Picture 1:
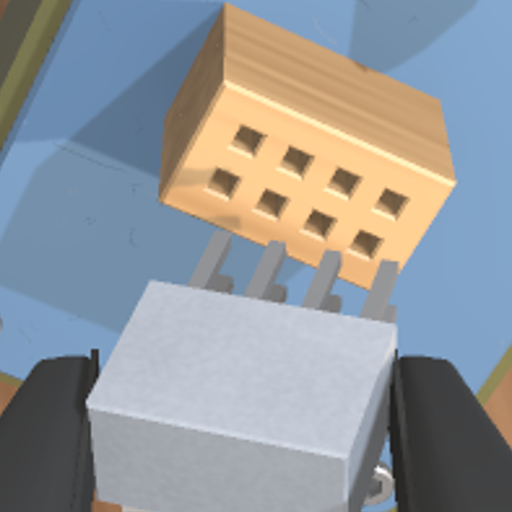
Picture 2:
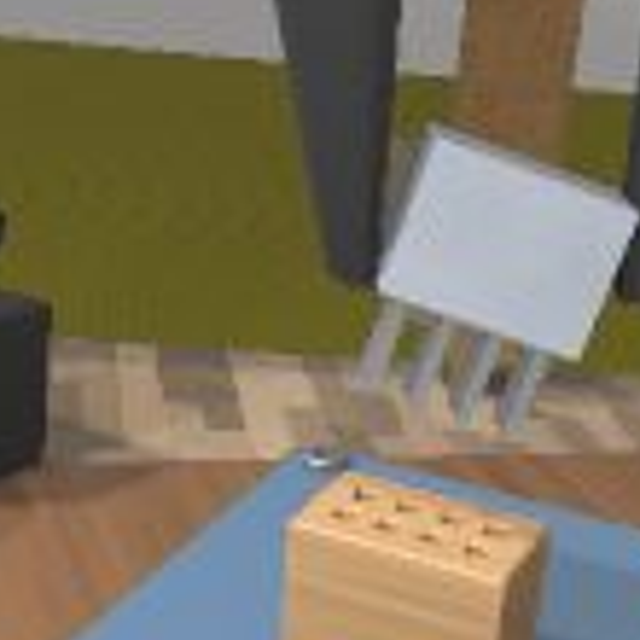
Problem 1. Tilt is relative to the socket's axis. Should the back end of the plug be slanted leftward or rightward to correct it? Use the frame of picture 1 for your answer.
It should be slanted rightward.
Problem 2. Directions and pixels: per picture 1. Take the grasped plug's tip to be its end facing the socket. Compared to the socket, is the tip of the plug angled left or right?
Right.
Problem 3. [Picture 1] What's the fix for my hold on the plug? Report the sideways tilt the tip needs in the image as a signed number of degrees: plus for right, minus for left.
-17°
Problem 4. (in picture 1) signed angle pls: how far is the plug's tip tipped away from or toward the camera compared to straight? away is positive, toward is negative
-7°
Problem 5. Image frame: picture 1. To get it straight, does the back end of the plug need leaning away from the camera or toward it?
Toward the camera
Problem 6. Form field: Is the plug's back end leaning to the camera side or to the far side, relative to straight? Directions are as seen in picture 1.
The back end leans 7° to the far side.
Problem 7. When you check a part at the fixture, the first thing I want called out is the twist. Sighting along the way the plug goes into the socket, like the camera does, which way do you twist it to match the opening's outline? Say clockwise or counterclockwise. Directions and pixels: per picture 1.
clockwise
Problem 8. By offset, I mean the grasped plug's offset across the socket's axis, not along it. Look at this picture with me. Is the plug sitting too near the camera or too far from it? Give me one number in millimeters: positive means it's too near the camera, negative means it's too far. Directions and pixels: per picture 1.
-0.9 mm
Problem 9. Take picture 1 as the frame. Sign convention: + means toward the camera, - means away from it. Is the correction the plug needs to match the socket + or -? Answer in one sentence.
The correction is +.
